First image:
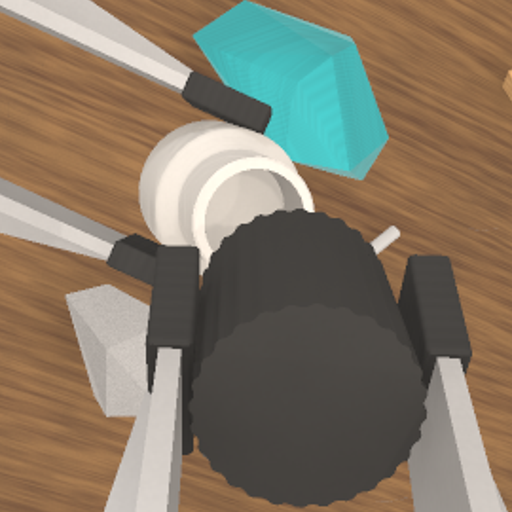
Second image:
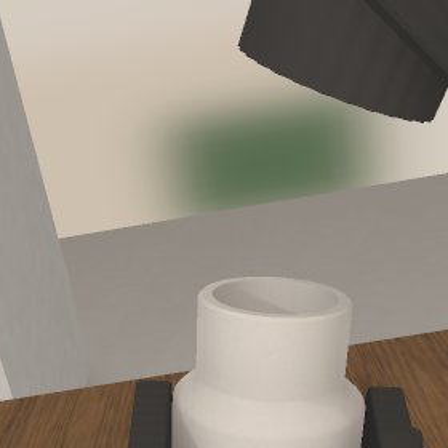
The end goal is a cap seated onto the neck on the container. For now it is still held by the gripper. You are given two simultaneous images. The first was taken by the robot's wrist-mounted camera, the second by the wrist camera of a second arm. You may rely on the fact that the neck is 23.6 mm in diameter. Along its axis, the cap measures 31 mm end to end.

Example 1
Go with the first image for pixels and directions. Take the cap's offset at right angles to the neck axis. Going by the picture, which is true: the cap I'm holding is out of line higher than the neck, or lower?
lower

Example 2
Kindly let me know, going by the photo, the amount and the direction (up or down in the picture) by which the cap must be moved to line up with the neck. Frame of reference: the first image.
Up, 5 mm

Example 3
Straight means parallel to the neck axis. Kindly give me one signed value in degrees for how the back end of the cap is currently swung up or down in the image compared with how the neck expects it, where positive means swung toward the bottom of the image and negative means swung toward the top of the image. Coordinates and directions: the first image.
+9.5°

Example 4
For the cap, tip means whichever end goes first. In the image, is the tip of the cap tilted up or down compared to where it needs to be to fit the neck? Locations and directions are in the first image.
up

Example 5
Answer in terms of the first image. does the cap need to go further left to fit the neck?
no

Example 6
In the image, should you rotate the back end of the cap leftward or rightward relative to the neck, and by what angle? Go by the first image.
Rightward, 16.1°

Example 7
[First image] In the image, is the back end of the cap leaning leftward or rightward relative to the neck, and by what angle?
Leftward, 16.1°

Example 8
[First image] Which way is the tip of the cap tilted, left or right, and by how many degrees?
Right, 16.1 degrees
